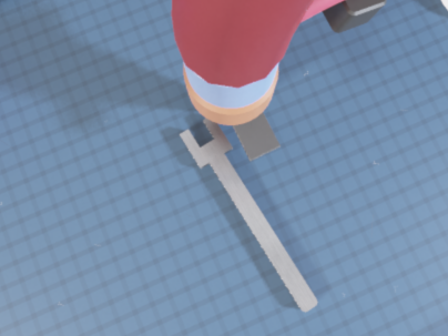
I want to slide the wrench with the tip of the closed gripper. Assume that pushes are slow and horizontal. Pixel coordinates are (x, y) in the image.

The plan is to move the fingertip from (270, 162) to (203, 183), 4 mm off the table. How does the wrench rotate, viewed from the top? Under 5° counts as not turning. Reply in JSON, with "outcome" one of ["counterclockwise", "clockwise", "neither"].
{"outcome": "counterclockwise"}
